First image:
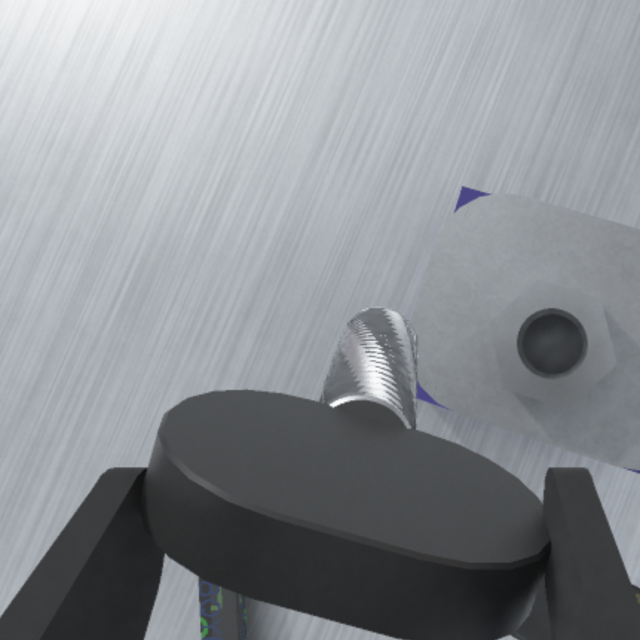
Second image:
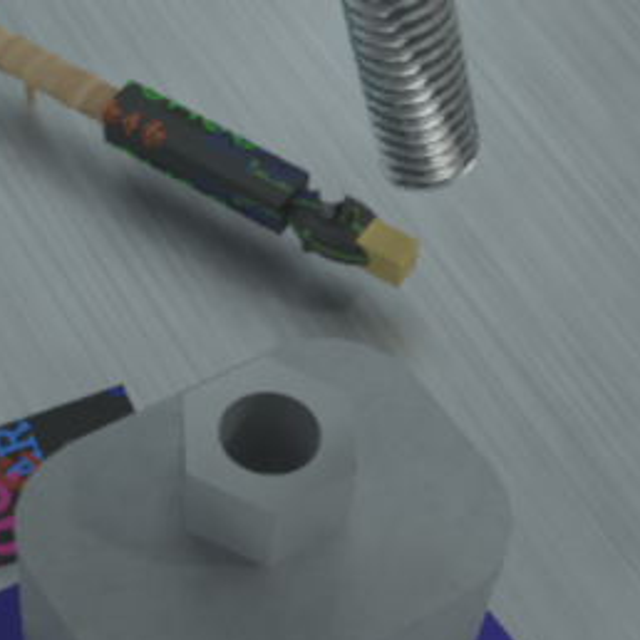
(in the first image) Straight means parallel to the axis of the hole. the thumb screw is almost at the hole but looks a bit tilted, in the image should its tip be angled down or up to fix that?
its tip should be angled down.

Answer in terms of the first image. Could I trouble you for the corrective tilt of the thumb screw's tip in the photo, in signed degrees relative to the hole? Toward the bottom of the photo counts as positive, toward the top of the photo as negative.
+16°

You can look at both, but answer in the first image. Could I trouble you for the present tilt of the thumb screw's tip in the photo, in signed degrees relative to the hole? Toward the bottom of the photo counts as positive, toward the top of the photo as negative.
-16°

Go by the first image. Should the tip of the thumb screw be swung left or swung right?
It should be swung right.

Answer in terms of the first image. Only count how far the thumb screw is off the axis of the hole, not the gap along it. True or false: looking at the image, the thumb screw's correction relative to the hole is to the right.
True

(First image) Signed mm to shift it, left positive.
-22 mm

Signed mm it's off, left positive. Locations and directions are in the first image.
22 mm
